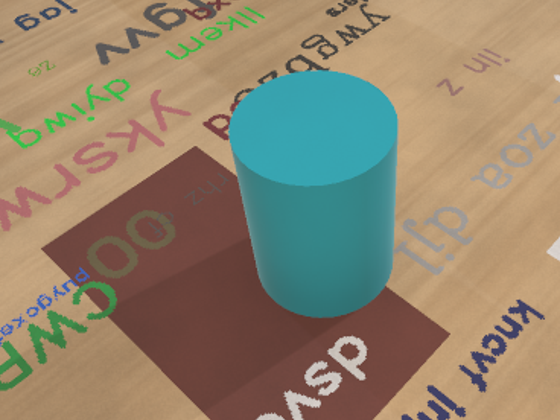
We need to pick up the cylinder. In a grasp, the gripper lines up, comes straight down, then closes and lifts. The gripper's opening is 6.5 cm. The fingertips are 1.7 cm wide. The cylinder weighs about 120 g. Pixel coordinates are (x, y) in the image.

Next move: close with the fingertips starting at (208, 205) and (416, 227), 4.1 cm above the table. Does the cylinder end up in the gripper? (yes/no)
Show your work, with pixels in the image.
Way in: clear.
The fingers overlap it by 2.6 cm from their tips.
Width at the pads: 4.7 cm
Once gripped, the pads press on it about 10° from head-on.
Weight: about 120 g
Center of mass: (320, 198), 1.5 cm horizontally from the middle of where it's gripped
The pads can hold that.
Answer: yes
